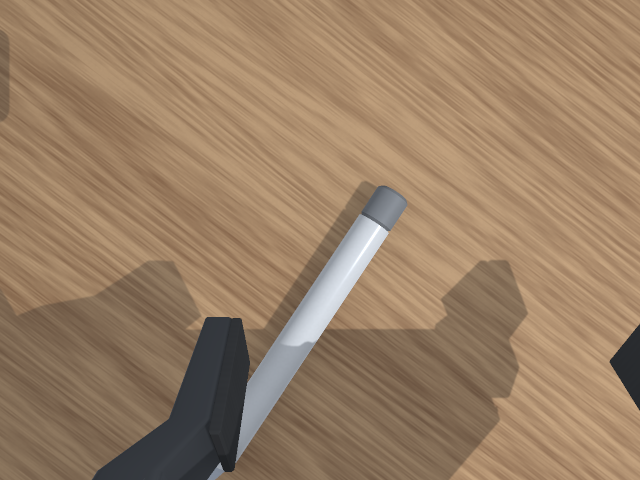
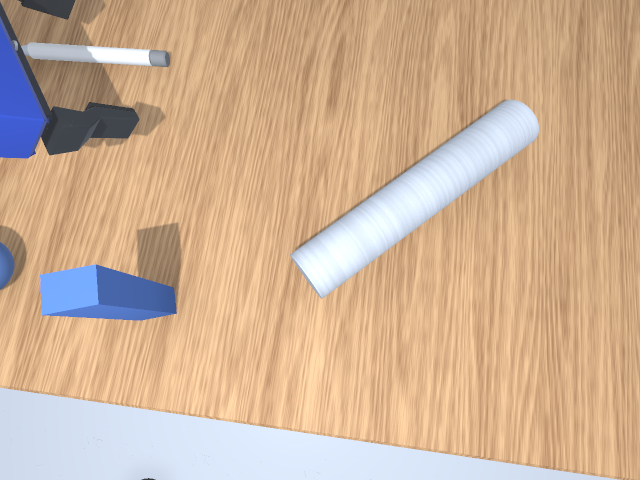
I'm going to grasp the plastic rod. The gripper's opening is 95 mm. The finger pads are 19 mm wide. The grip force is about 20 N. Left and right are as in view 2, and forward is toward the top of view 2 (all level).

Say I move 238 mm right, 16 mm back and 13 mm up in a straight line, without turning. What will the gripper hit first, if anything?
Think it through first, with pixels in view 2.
Path of the gripper's tip: (99, 61) to (469, 70)
Height above the table: 34 mm to 47 mm
Nothing is in the way.
Answer: Nothing
